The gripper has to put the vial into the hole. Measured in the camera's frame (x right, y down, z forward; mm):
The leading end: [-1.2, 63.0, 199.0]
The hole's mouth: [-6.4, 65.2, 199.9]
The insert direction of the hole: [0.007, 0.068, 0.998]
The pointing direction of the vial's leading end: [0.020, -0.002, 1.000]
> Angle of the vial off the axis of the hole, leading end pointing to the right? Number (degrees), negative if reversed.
+1

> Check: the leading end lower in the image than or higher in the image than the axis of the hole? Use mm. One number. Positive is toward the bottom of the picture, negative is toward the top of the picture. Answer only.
-2

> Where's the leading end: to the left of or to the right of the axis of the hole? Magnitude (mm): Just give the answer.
5 mm right

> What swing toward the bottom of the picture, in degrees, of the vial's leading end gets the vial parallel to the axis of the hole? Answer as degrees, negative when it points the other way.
+4
